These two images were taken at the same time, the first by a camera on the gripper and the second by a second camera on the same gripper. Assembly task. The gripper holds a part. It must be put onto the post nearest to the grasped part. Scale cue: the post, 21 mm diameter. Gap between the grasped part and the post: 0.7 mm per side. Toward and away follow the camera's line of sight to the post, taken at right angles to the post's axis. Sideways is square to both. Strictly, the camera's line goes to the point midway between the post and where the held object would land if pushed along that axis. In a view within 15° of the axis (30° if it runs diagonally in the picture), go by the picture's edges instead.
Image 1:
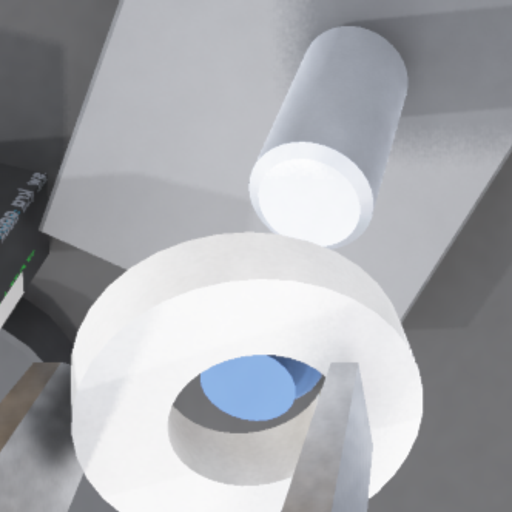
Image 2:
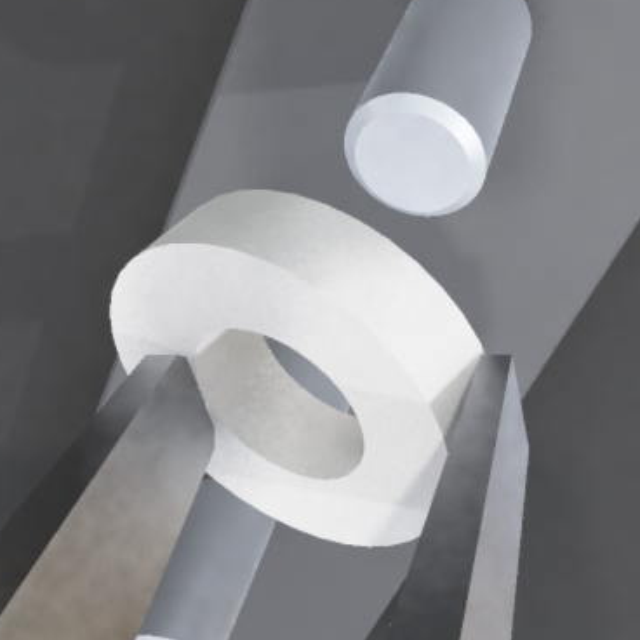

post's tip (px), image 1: [309, 204]
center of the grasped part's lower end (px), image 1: [246, 371]
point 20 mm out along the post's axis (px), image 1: [285, 270]
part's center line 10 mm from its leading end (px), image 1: [255, 415]
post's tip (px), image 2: [412, 163]
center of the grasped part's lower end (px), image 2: [337, 349]
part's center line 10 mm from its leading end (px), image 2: [287, 399]
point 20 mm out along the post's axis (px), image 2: [381, 238]
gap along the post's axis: 45 mm
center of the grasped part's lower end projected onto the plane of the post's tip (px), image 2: [414, 162]
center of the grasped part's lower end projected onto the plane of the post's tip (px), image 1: [307, 204]
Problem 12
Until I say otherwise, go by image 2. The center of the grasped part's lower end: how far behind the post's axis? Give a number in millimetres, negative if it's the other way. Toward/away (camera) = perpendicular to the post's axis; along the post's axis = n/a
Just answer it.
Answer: 0
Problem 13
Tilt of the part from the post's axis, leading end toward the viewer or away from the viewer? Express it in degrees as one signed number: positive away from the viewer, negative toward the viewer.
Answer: -10
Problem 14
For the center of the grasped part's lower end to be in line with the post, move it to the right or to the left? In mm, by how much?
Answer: 0 mm
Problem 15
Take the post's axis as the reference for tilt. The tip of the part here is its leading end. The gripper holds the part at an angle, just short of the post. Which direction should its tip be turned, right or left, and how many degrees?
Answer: Left, 17 degrees
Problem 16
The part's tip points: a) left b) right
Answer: b
